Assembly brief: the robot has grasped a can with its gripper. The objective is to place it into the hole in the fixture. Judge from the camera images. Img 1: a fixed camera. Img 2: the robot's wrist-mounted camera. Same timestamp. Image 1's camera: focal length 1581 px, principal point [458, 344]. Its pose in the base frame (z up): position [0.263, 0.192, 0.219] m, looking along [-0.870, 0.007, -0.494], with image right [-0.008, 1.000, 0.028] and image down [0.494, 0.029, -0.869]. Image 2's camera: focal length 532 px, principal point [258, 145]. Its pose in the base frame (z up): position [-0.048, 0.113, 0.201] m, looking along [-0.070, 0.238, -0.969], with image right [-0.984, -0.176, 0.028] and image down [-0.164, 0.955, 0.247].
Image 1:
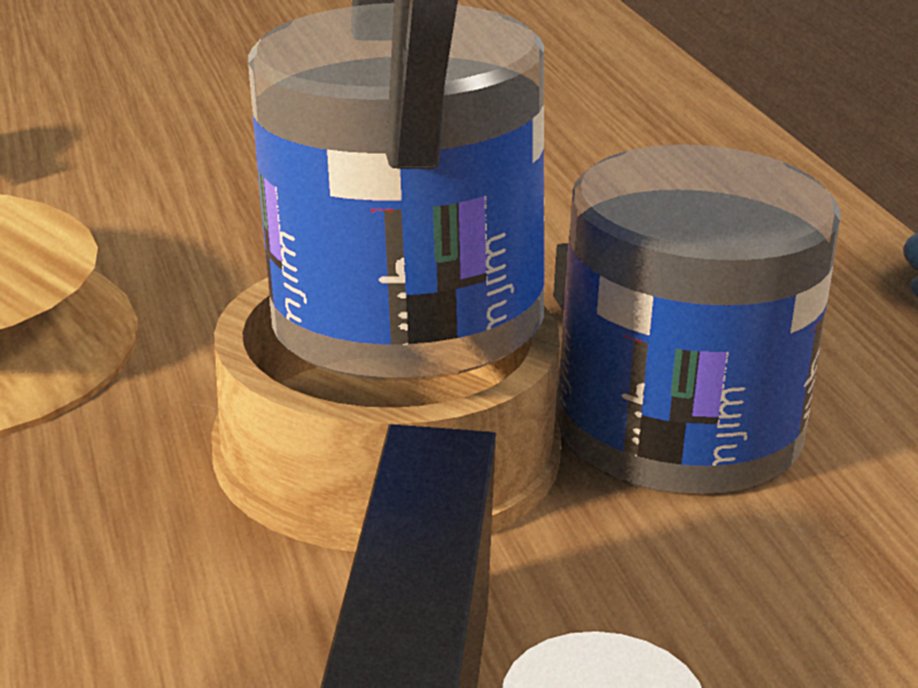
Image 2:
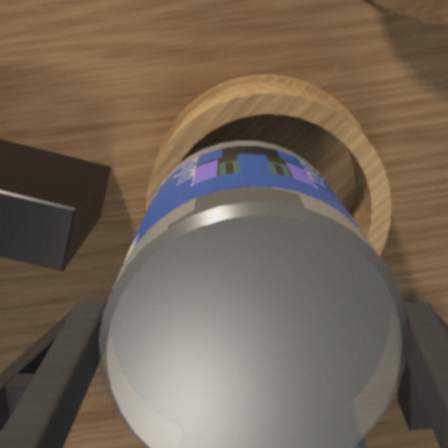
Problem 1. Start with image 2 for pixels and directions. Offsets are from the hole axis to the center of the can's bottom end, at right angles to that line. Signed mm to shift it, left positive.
-8.7 mm

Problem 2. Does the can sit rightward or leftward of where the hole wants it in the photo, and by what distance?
Leftward, 8.7 mm

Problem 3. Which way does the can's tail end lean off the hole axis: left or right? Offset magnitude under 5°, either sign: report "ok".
ok

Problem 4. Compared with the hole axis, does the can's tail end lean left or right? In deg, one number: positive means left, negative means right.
-2

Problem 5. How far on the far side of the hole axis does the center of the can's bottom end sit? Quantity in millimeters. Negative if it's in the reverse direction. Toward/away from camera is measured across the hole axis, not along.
3.2

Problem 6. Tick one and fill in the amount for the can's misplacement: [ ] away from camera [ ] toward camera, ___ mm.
Away from camera, 3.2 mm

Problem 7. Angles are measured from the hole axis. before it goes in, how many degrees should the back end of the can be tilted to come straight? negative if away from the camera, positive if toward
-3°
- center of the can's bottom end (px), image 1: [408, 318]
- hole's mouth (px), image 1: [387, 331]
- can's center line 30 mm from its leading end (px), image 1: [403, 199]
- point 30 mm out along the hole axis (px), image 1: [388, 217]
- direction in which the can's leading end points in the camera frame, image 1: [0.03, 0.88, 0.47]
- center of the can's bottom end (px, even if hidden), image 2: [244, 235]
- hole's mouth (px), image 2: [269, 215]
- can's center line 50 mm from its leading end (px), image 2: [252, 314]
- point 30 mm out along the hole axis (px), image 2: [274, 255]
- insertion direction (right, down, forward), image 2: [-0.03, -0.25, 0.97]
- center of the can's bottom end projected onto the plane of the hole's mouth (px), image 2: [244, 226]
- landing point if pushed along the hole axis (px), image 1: [408, 347]
